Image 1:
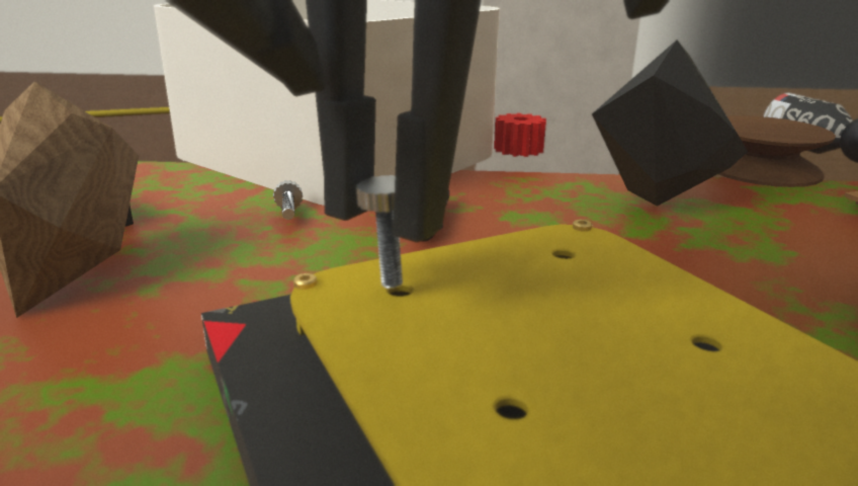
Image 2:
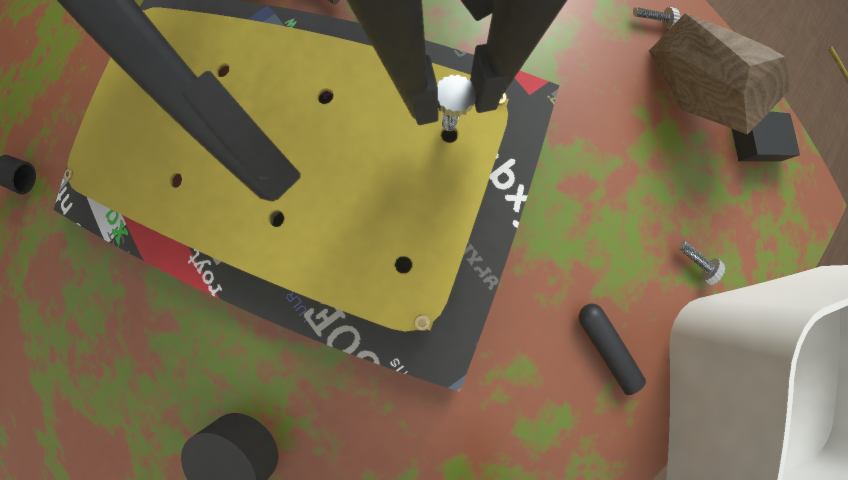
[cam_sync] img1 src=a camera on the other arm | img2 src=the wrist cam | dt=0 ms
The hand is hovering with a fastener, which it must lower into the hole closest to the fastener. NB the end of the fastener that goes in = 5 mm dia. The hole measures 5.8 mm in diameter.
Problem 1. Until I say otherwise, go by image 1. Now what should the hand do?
Tilt the fastener's top 3° right, pivoting on its leading end. Move the fastener 1.8 mm right and 2.0 mm farther from the camera. Then guide it straight in.
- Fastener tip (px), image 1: (392, 283)
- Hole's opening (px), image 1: (400, 289)
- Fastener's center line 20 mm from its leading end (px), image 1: (385, 201)
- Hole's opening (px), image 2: (449, 134)
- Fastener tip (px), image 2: (449, 124)
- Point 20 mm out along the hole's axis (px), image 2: (452, 113)
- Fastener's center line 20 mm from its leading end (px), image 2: (454, 98)
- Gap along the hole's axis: 2.7 mm
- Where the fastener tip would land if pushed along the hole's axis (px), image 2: (448, 127)
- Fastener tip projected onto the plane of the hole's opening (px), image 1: (392, 294)
